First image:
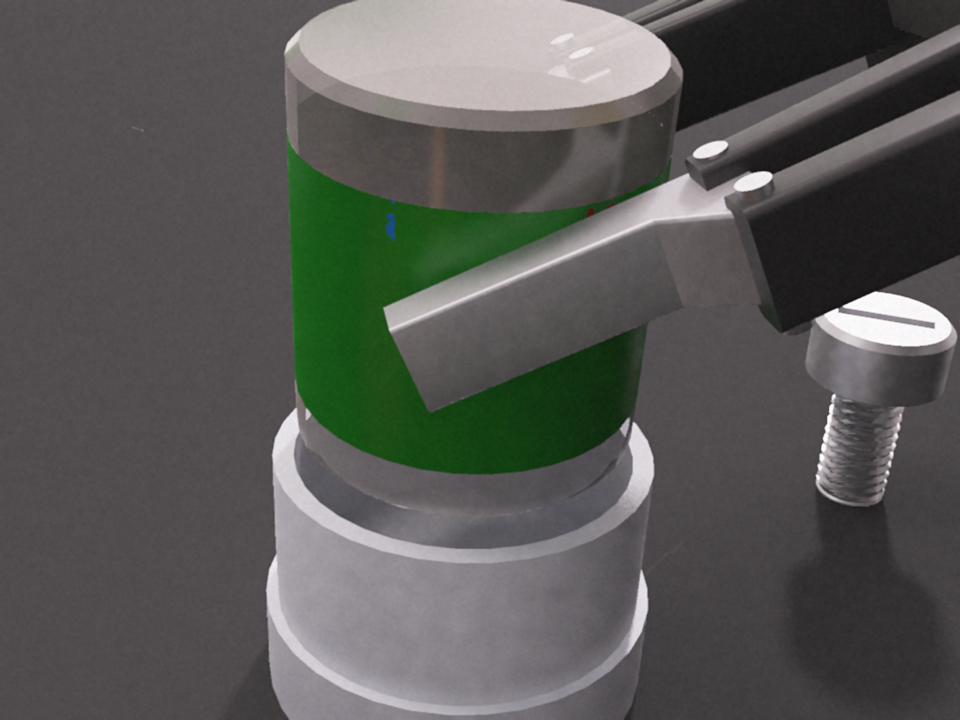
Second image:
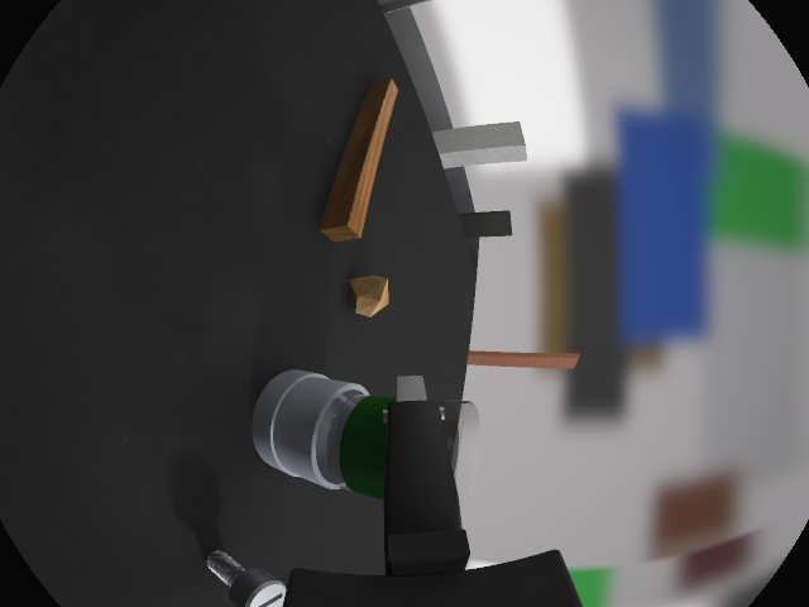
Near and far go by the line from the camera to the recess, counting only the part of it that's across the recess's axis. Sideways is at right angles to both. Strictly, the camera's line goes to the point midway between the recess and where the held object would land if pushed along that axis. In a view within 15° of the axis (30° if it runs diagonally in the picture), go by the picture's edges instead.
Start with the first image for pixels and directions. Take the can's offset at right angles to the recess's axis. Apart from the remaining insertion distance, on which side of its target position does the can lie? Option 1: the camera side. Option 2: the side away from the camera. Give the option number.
2
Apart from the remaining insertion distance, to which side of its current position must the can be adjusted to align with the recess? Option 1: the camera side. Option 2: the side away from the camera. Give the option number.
1
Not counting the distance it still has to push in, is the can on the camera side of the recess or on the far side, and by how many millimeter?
On the far side, 2.0 mm.
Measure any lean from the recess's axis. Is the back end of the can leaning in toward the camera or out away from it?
toward
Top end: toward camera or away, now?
toward
